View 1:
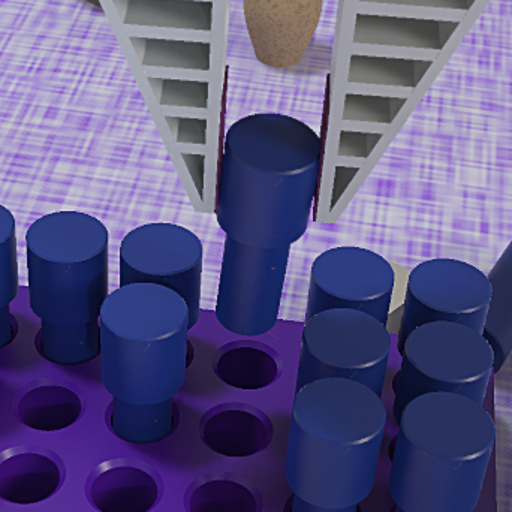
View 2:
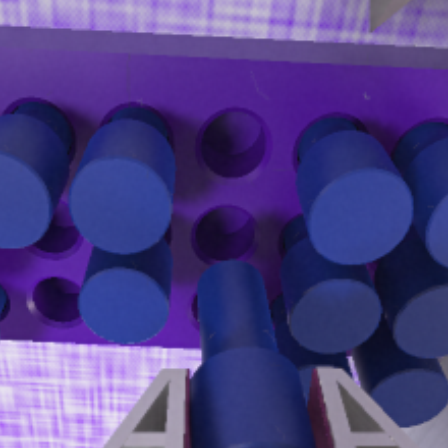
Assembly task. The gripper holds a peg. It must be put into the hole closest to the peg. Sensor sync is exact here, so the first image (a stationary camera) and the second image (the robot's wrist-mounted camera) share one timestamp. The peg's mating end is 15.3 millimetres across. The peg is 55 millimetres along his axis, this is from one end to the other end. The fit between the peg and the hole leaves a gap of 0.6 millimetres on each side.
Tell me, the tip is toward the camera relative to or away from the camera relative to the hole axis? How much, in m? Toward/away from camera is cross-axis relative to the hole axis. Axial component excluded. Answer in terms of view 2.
Toward, 0.0059 m
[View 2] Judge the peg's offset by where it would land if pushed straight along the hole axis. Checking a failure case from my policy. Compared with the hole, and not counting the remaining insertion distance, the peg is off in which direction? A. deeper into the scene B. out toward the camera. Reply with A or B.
B
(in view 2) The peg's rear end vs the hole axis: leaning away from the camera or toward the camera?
Away
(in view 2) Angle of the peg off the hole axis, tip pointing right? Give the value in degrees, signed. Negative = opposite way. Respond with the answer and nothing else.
-3
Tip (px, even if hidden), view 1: [245, 317]
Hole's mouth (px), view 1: [236, 429]
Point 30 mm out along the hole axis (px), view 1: [243, 344]
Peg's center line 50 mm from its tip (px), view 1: [271, 159]
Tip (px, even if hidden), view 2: [229, 284]
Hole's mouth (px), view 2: [225, 237]
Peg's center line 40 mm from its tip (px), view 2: [247, 415]
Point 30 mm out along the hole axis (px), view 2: [228, 297]
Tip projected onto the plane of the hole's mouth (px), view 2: [225, 218]
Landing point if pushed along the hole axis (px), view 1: [237, 412]
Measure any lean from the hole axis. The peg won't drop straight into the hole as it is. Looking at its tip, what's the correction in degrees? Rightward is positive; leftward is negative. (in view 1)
+3°
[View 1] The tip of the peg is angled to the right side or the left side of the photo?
It is angled to the left side.
